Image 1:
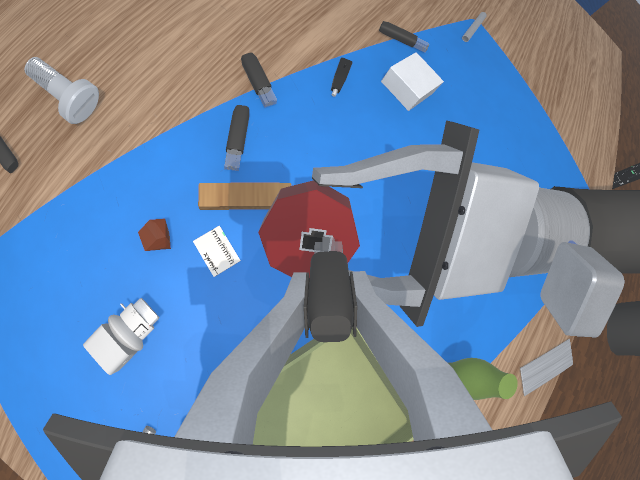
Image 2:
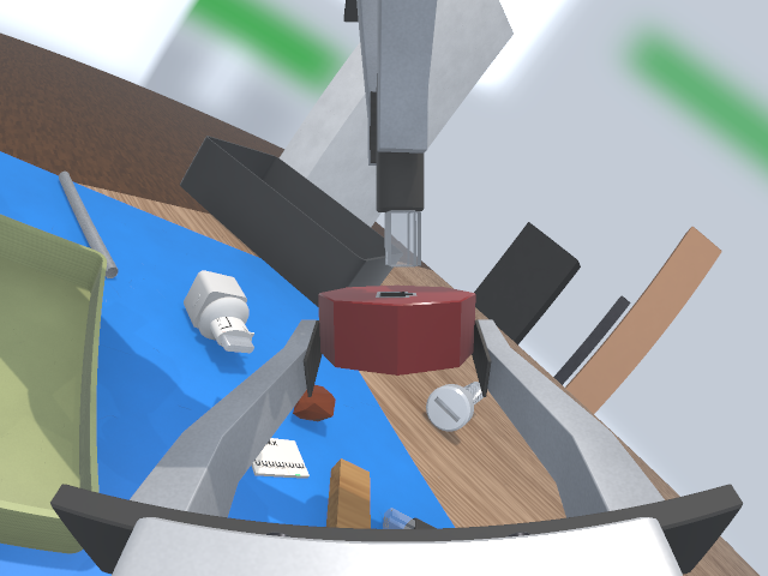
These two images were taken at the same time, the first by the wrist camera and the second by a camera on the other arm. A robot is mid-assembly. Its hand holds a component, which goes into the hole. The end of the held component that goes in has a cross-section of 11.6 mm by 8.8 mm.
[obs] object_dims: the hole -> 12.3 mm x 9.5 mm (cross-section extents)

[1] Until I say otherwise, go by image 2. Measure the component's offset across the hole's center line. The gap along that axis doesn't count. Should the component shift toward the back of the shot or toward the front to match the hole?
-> Toward the back

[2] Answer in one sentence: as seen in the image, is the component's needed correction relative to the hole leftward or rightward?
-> Its needed correction is leftward.

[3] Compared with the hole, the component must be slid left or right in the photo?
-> Left
